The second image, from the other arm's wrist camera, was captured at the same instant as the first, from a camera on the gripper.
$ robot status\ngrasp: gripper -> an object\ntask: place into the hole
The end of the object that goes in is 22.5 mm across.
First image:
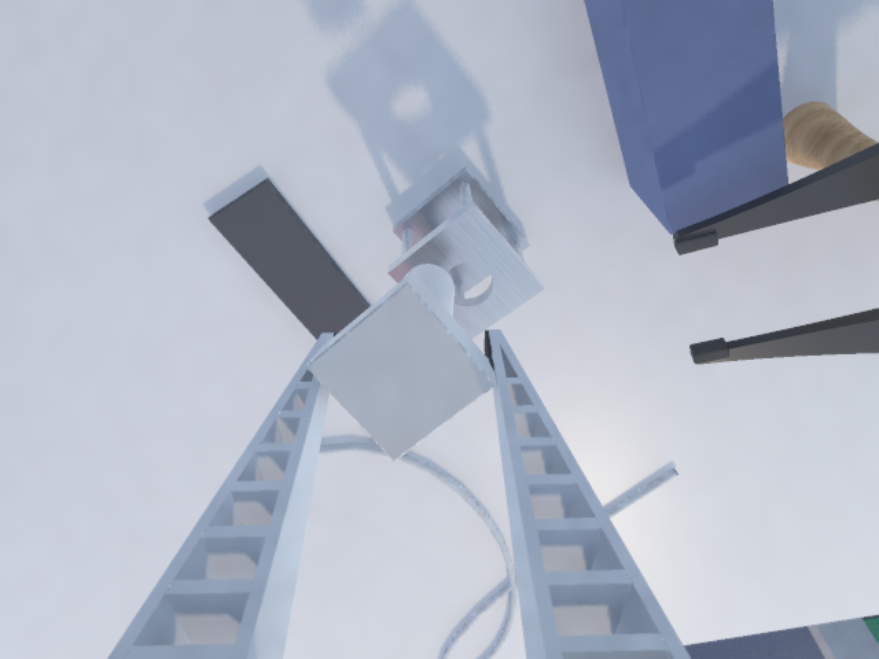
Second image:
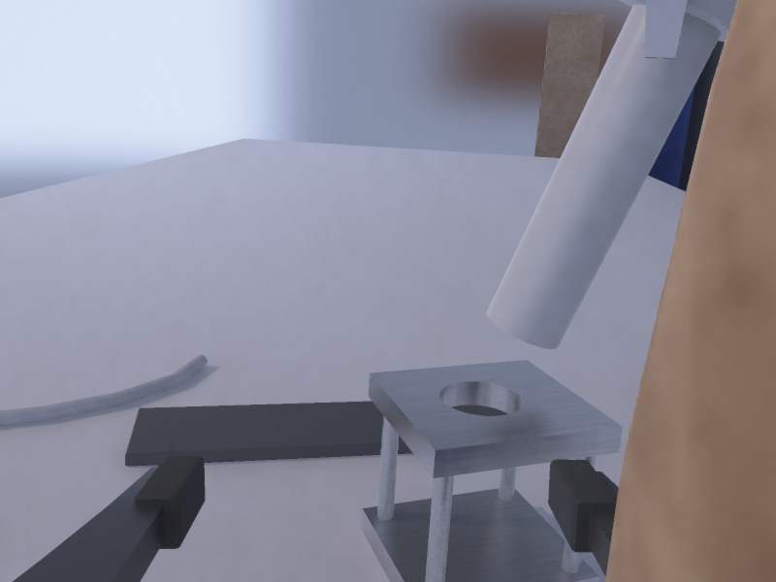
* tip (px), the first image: [428, 290]
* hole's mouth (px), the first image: [468, 285]
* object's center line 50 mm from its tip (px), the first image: [418, 319]
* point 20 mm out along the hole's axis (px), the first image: [471, 308]
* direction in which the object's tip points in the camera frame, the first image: [0.04, -0.26, 0.96]
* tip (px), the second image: [522, 328]
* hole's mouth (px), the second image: [481, 397]
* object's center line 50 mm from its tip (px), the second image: [603, 166]
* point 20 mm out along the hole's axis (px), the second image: [487, 328]
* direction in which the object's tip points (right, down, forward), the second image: [-0.37, 0.88, 0.30]
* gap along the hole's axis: 15.8 mm
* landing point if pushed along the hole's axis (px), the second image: [517, 379]
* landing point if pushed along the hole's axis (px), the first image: [427, 272]
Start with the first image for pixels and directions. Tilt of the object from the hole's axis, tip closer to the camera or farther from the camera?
farther
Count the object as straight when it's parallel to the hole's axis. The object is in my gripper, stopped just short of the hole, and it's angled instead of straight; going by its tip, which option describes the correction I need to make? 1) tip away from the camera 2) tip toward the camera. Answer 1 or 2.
2
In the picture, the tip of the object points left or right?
right
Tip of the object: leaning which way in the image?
Right
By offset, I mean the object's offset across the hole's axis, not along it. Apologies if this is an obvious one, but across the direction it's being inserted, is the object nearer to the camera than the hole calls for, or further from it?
nearer
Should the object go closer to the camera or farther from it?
Farther
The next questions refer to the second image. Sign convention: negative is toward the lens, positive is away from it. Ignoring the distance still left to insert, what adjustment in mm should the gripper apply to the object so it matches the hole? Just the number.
-16.7
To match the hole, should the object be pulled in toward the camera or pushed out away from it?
Pulled in
